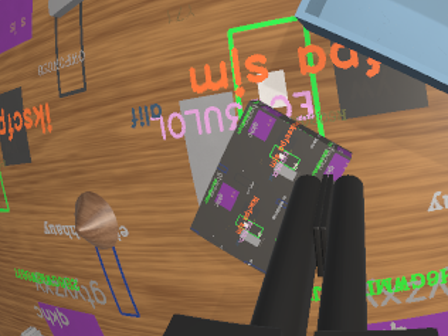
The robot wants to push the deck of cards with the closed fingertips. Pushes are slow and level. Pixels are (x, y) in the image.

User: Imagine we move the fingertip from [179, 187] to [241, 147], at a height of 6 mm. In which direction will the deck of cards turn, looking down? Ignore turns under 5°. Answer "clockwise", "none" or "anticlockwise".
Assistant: clockwise
